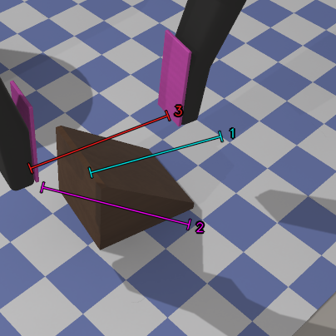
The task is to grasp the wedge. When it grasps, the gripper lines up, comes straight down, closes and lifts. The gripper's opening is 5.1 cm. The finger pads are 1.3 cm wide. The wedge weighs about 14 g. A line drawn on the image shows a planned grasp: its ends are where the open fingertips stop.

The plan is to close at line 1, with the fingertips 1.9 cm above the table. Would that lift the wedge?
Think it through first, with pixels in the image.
Open fingertips: (90, 172) and (220, 136)
Way in: a finger hits the wedge at (87, 161).
Answer: No.
